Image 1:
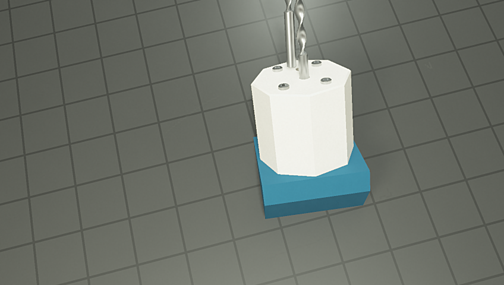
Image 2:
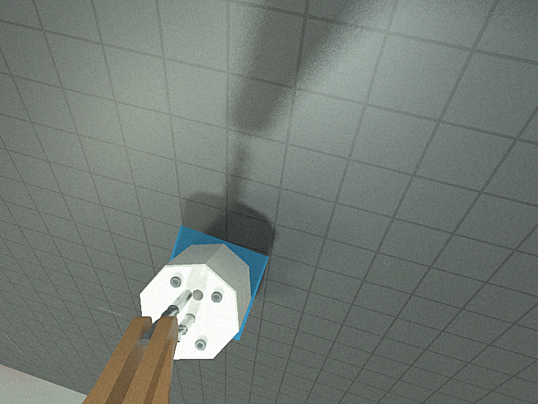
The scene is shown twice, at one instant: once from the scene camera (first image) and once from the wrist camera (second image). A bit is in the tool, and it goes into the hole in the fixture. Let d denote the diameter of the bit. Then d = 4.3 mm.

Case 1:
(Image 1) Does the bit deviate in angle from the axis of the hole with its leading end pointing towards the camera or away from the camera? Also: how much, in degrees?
Towards, 8 degrees

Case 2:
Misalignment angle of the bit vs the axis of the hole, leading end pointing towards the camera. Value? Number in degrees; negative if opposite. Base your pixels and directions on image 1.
8

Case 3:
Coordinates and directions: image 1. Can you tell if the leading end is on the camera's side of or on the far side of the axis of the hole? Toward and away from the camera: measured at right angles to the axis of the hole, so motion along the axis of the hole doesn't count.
Camera's side

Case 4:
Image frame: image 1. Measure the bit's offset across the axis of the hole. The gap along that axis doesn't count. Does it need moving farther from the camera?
Yes.
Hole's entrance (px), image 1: (300, 69)
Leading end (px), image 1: (291, 67)
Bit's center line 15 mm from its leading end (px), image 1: (289, 33)
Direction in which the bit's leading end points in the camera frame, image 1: [0.07, 0.94, 0.33]
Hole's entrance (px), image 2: (197, 295)
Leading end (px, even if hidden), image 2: (187, 294)
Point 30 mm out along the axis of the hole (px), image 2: (173, 326)
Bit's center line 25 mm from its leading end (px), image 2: (172, 311)
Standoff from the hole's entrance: 1.6 mm
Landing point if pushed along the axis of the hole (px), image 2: (188, 293)
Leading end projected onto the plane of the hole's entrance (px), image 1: (291, 70)

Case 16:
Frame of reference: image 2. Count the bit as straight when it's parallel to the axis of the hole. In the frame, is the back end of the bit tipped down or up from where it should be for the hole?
up

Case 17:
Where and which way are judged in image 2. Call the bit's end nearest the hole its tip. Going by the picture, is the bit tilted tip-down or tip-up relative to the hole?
tip-down

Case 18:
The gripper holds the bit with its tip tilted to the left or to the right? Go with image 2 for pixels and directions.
The tip is tilted to the left.

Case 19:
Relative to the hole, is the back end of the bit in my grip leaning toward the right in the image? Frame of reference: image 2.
Yes
